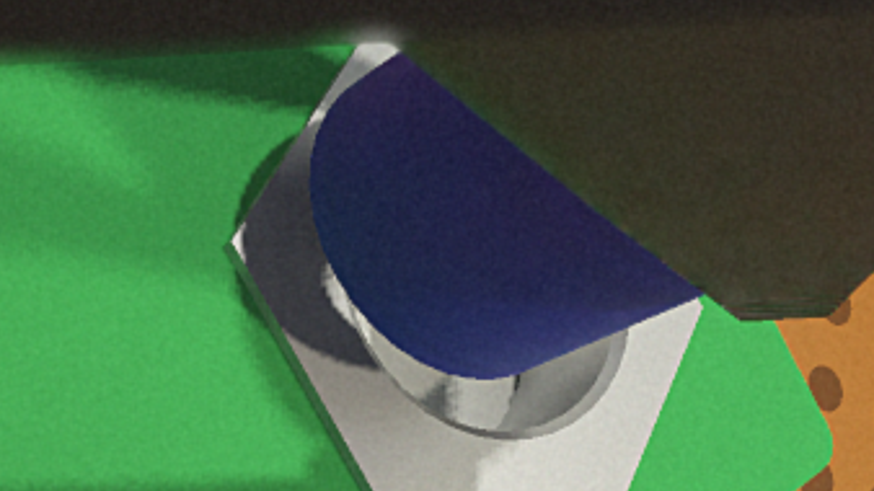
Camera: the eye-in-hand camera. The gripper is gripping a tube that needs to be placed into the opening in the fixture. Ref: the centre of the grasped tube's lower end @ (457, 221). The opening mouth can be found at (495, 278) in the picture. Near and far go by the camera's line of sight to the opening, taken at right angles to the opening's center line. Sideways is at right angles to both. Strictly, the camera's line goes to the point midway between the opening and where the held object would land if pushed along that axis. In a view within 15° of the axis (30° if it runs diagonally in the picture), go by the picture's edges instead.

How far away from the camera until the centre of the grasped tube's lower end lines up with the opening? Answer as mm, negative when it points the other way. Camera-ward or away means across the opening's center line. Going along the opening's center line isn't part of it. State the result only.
8.4

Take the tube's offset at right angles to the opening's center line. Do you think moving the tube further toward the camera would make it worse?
Yes

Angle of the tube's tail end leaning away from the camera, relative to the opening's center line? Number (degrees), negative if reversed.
7

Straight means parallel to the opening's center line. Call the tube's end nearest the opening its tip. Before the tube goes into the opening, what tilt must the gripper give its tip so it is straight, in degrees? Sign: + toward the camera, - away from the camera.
-7°

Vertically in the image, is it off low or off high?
High

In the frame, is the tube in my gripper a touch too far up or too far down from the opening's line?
up
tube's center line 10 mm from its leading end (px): (516, 188)
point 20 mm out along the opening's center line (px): (594, 225)
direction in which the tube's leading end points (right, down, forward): [-0.73, 0.26, 0.63]
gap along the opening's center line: 11.2 mm
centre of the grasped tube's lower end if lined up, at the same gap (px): (548, 250)
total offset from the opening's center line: 11.2 mm
